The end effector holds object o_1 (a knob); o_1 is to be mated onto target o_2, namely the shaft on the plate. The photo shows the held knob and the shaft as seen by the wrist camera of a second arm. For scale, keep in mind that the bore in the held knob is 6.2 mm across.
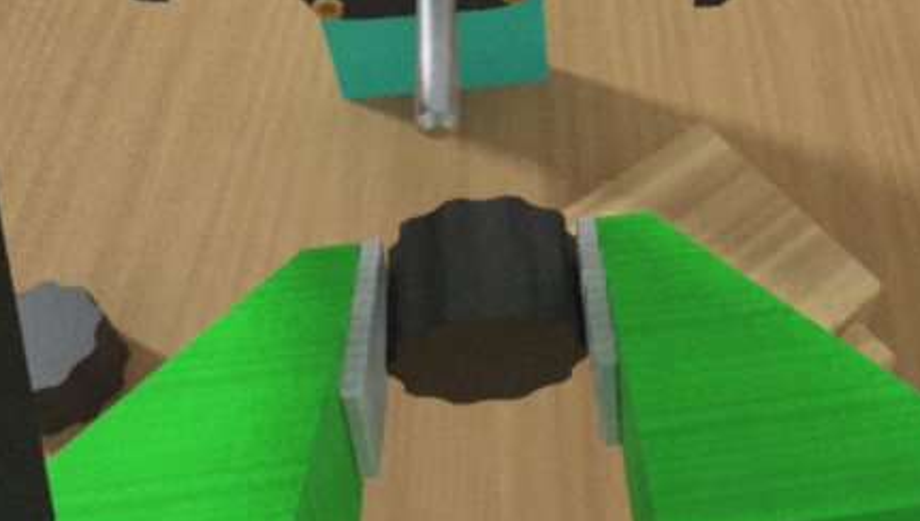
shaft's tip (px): (438, 132)
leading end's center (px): (483, 246)
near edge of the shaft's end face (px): (437, 125)
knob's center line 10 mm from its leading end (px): (487, 323)
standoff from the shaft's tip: 20.6 mm
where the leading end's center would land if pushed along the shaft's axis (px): (476, 114)

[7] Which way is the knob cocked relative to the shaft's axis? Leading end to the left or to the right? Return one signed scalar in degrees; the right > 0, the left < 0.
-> 0

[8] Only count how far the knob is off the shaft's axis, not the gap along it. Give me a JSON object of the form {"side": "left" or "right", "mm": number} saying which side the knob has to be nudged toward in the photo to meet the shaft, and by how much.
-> {"side": "left", "mm": 5.2}

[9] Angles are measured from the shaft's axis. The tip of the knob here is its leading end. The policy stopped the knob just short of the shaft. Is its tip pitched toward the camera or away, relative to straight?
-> Its tip is pitched toward the camera.

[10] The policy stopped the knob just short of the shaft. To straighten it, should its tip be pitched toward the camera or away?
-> Its tip should be pitched away from the camera.

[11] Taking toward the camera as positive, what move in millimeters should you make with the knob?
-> -3.4 mm
